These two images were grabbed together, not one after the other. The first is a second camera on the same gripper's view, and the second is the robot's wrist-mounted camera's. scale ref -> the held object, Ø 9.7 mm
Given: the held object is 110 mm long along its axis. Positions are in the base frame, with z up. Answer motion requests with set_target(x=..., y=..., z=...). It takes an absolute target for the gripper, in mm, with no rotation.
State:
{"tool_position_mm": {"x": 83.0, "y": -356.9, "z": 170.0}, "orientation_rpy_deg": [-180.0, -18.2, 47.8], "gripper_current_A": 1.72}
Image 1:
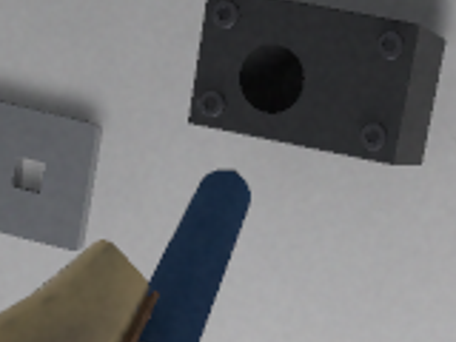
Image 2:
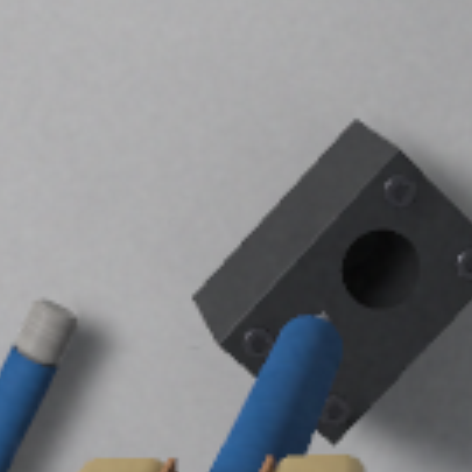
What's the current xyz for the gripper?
{"x": 83.0, "y": -356.9, "z": 170.0}
